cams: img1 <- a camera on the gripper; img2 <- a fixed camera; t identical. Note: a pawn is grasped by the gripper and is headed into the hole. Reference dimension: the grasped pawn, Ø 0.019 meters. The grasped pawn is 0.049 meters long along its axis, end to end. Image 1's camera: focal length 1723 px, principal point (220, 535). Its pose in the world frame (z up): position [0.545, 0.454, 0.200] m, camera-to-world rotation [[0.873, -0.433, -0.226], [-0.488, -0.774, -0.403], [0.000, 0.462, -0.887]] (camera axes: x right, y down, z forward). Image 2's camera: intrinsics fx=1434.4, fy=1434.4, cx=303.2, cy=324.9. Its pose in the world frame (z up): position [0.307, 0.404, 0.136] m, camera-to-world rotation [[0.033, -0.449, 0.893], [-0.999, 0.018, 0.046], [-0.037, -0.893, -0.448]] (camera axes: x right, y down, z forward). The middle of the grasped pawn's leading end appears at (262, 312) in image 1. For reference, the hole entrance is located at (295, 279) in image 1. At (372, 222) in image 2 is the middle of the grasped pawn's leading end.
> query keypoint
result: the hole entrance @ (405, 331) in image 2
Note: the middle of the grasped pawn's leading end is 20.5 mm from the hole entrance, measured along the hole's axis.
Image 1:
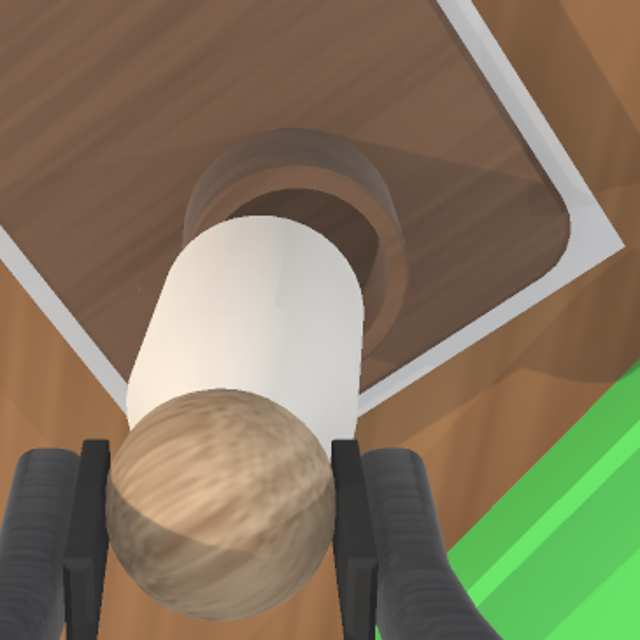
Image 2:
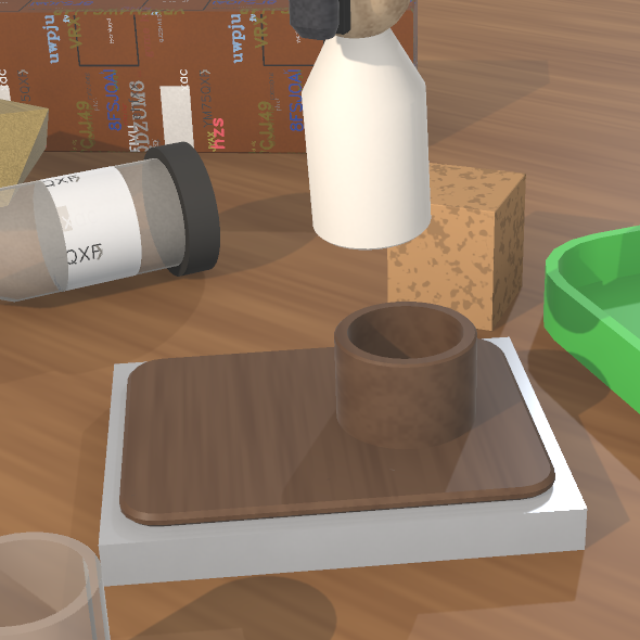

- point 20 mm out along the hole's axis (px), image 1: (303, 348)
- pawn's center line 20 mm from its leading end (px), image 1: (244, 396)
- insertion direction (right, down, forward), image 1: [0.00, -0.46, 0.89]
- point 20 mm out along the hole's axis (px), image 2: (404, 221)
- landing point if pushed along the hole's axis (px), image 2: (373, 336)
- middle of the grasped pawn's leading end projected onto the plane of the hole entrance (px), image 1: (258, 243)
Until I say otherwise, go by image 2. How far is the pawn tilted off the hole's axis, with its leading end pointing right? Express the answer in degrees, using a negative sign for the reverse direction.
2
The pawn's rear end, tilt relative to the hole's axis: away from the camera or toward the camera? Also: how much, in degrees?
5 degrees toward
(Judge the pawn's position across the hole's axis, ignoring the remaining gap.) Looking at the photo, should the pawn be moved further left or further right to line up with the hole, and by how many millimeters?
Further right, 5.3 mm
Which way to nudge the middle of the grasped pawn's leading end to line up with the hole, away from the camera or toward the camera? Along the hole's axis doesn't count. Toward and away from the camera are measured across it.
away
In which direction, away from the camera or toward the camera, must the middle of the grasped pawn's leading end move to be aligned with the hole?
away
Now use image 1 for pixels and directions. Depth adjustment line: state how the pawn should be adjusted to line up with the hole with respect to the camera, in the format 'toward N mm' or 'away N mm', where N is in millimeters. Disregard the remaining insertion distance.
away 4.3 mm
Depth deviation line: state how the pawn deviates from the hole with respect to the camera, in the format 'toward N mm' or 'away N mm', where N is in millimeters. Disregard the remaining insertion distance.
toward 4.3 mm
